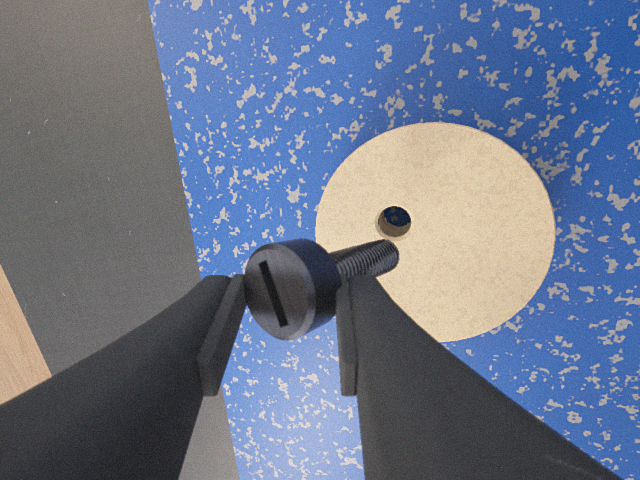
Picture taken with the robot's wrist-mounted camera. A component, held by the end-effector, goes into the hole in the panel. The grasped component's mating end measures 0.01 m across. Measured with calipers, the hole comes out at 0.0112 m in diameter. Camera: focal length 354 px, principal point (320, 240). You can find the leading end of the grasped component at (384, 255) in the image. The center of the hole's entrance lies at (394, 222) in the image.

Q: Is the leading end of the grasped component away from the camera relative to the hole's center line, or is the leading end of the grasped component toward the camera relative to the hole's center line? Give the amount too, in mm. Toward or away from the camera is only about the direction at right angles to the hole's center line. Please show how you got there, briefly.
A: Tip at (384, 255), hole at (394, 222)
Gap along the axis ≈ 19.3 mm
Pushed straight in, it lands at (392, 236)
Its miss has a component of 13.4 px away from the camera
Scale that way ≈ 2.83 px/mm
Offset = 13.4 / 2.83 = 4.7 mm
=> Away, 4.7 mm

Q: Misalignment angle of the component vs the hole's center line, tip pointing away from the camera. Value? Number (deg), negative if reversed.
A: 1

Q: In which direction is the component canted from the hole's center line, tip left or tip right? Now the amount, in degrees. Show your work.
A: Tip at (384, 255)
30 mm back along its center line: (323, 276)
If it were straight, that would be at (366, 301)
The difference has a component of 49.6 px left
At about 4.56 px/mm, that's 49.6 / 4.56 = 10.9 mm
Its tail end leans asin(10.9 / 30) = 21° that way, so its tip points right
=> Right, 21°
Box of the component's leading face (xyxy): [370, 239, 400, 271]
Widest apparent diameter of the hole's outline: 34 px
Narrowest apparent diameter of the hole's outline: 32 px
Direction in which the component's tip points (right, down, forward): [0.60, -0.12, 0.79]
